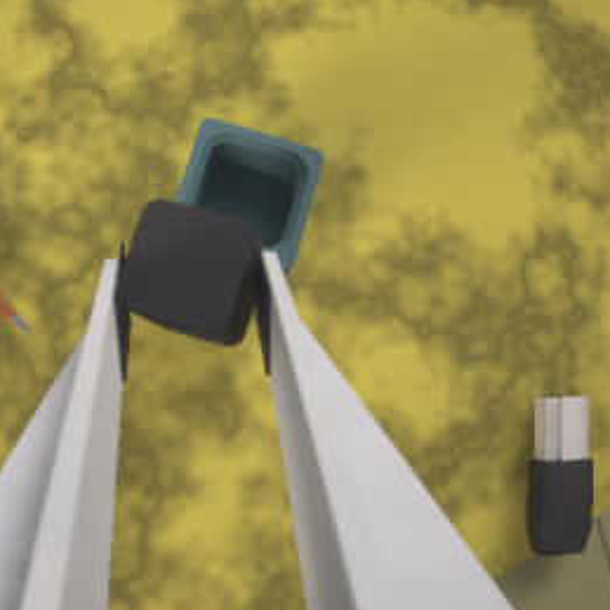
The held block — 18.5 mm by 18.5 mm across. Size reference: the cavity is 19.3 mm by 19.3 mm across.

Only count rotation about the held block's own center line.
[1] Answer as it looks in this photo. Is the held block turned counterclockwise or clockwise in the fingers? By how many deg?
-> Clockwise, 19.6°

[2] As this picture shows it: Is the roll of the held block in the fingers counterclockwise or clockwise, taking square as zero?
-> Clockwise

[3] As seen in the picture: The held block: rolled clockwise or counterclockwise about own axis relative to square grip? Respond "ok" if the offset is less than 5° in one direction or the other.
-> Clockwise
